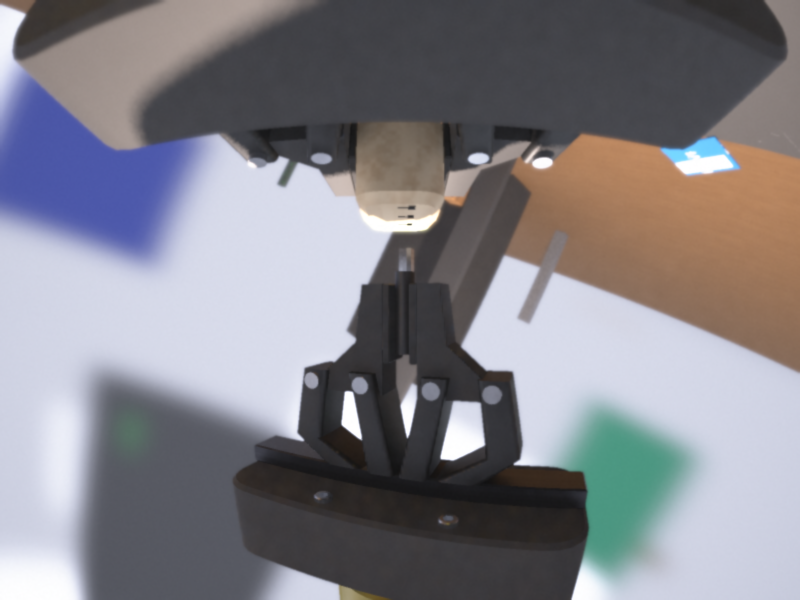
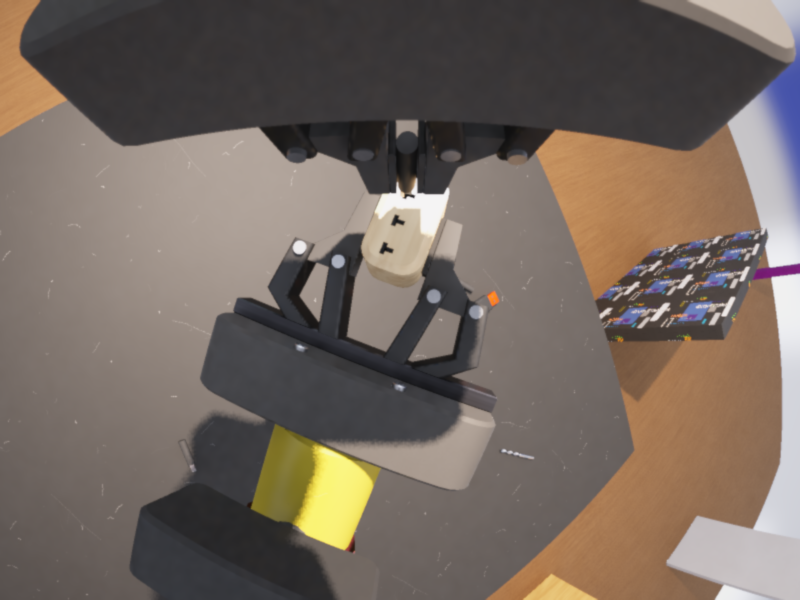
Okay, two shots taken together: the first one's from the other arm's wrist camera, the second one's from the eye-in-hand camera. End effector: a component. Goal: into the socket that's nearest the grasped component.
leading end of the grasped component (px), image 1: (405, 248)
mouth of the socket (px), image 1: (405, 224)
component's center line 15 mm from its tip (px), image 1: (405, 304)
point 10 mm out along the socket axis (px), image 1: (405, 260)
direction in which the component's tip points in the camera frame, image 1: [0.00, -1.00, 0.00]
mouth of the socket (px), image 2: (409, 195)
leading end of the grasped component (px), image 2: (406, 192)
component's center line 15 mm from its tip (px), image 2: (406, 168)
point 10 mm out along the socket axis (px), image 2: (409, 180)
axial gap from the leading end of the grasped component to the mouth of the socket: 7.2 mm
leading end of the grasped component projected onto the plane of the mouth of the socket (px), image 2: (406, 202)
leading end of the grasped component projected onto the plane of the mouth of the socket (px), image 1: (405, 222)
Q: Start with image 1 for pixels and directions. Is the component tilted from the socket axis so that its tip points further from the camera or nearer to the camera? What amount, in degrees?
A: 0°
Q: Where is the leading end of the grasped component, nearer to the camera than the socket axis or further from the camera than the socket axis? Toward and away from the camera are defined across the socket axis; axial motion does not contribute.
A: nearer
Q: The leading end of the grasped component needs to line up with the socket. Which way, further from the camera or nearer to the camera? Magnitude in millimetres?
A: 2.7 mm further
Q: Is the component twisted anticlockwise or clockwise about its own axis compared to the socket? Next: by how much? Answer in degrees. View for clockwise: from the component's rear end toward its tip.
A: 14° anticlockwise
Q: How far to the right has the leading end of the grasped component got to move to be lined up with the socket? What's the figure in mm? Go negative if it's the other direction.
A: -0.1
